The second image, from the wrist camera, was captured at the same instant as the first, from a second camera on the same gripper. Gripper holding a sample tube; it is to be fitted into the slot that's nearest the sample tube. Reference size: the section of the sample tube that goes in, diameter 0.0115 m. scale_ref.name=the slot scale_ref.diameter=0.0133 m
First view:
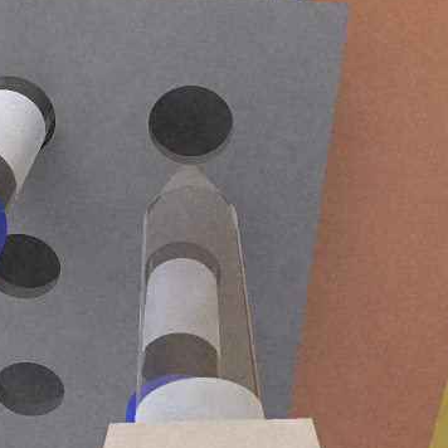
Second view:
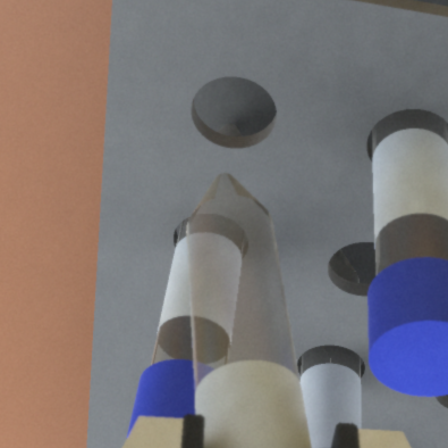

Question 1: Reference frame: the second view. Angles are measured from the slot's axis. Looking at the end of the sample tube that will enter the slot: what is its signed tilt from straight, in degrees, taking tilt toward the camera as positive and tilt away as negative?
-2°
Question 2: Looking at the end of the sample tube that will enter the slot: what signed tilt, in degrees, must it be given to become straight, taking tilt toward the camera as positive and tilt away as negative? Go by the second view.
2°
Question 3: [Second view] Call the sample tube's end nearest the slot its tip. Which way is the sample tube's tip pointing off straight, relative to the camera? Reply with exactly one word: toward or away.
away
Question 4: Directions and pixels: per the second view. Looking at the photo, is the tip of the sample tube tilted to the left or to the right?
To the left.
